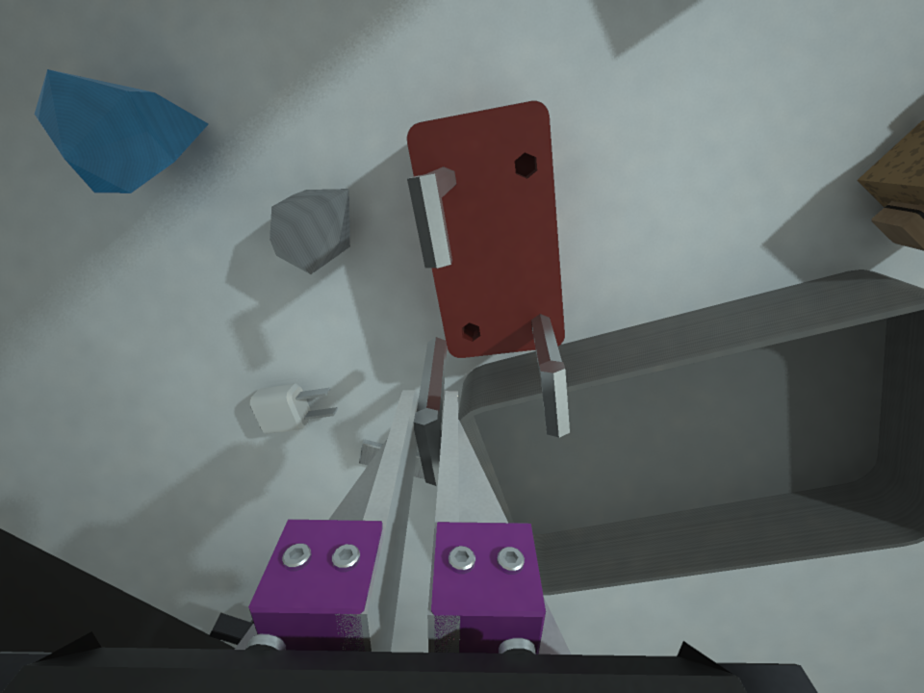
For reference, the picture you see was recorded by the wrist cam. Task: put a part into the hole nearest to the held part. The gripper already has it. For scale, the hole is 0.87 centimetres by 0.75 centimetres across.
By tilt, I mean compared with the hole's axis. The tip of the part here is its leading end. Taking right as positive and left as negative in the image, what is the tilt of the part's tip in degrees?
-4.6°
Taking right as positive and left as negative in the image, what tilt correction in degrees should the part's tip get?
4.6°
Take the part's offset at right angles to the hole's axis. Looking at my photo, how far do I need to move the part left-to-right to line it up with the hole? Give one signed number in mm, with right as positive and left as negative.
+12 mm
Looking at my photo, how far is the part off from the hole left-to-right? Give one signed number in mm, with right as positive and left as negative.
-12 mm
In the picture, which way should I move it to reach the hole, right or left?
right
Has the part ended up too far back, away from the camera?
Yes
